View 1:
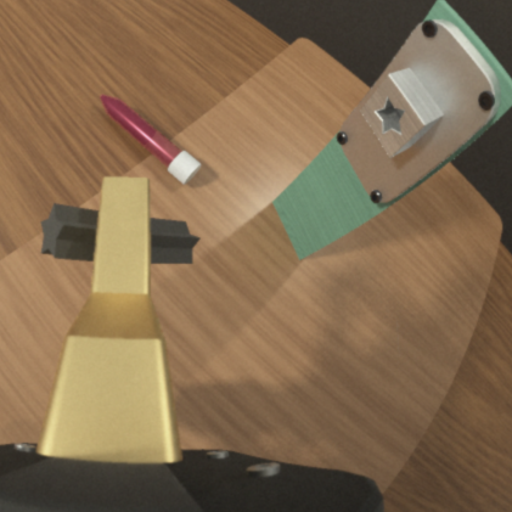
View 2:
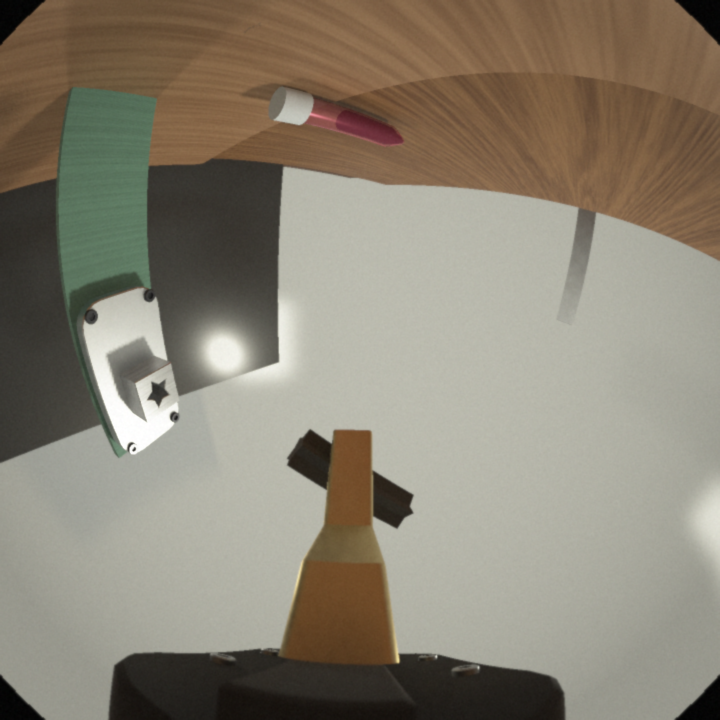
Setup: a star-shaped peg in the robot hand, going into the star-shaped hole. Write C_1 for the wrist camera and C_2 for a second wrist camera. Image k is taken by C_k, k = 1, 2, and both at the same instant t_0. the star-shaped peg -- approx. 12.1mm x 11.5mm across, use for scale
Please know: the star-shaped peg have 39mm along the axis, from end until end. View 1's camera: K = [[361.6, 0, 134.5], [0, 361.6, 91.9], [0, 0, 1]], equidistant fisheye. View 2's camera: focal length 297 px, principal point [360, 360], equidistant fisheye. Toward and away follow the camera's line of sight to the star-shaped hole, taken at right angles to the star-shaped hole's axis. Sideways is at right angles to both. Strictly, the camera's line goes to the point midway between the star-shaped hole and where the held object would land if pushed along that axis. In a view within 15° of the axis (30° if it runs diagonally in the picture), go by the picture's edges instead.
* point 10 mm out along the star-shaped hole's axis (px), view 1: [374, 124]
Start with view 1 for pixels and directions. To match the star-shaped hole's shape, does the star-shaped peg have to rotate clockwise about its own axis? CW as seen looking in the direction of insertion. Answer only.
yes
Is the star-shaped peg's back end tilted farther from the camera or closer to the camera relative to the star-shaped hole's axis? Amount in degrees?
30 degrees closer
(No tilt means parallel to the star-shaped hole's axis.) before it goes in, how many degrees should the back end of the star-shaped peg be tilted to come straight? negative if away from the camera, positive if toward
-30°
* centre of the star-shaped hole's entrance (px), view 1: [390, 117]
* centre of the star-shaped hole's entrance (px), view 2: [158, 392]
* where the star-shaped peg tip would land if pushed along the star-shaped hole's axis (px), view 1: [382, 161]
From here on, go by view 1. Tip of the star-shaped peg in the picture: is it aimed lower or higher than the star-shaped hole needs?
lower
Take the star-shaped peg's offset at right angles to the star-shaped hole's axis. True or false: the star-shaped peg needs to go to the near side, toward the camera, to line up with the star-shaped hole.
True
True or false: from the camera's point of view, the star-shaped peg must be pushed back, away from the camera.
False
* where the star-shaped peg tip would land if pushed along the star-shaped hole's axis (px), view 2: [134, 374]
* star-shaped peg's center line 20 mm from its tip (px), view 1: [123, 240]
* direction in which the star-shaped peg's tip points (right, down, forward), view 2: [-0.79, -0.60, -0.15]
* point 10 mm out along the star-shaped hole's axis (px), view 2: [170, 399]
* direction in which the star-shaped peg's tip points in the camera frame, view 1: [0.80, 0.30, 0.53]
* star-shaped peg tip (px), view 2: [296, 447]
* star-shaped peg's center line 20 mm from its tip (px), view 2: [354, 483]
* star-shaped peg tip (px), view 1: [184, 244]
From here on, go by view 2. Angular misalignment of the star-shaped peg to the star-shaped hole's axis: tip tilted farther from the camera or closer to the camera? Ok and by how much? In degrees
31 degrees closer
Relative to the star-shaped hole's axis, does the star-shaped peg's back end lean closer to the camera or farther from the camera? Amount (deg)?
31 degrees farther
